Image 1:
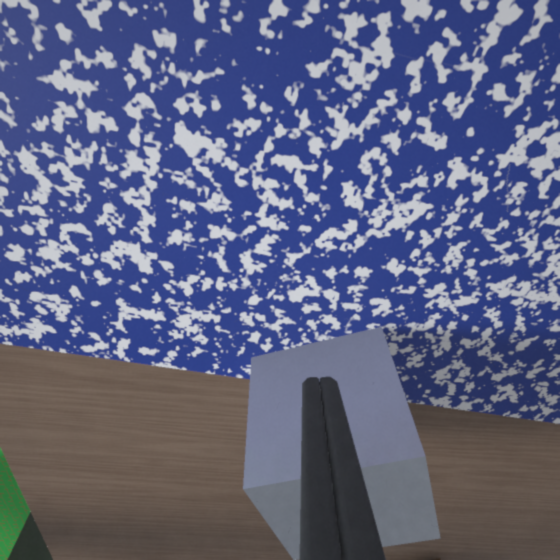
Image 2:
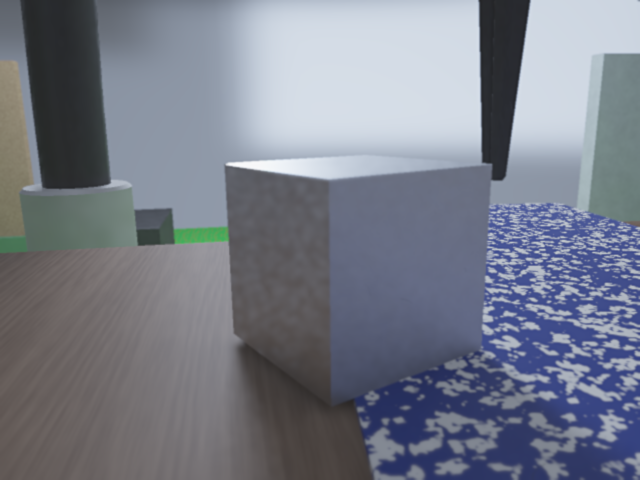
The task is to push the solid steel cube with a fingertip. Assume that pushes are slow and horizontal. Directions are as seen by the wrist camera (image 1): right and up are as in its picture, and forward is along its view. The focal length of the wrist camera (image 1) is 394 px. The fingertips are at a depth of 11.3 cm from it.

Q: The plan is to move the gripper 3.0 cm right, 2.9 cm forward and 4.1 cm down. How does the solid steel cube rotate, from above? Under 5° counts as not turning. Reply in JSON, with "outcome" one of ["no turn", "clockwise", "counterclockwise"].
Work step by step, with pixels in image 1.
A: The push goes from (319, 381) to (395, 474).
In image 1, it goes mostly down.
The center of mass is at (338, 440). Projected to the push's height, it's at (345, 490).
The push's line passes right of the center of mass.
Pushing down, right of the center of mass, turns it clockwise.
Answer: {"outcome": "clockwise"}

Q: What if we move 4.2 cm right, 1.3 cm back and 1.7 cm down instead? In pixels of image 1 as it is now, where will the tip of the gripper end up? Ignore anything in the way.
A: (487, 459)
